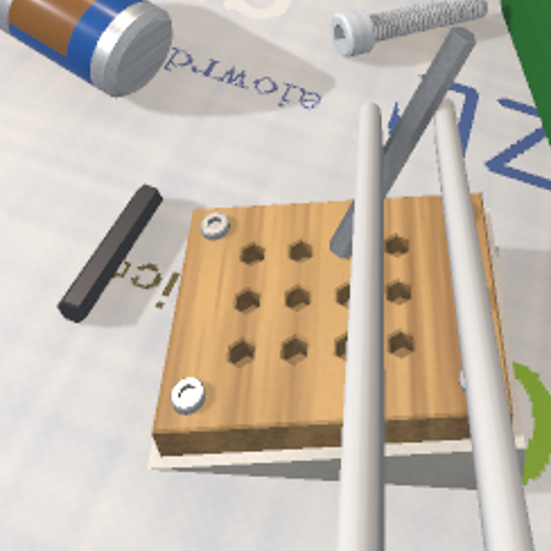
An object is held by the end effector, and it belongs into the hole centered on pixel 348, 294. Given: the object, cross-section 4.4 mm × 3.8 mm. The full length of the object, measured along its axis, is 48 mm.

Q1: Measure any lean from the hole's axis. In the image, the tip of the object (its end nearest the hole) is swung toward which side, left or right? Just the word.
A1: left
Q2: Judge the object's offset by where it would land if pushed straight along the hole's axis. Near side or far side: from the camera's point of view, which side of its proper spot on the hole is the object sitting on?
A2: Near side
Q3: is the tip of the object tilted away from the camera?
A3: no
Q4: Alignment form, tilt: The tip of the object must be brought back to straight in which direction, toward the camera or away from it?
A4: The tip must be brought back 5° away from the camera.
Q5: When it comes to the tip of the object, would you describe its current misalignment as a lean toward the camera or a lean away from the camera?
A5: Toward
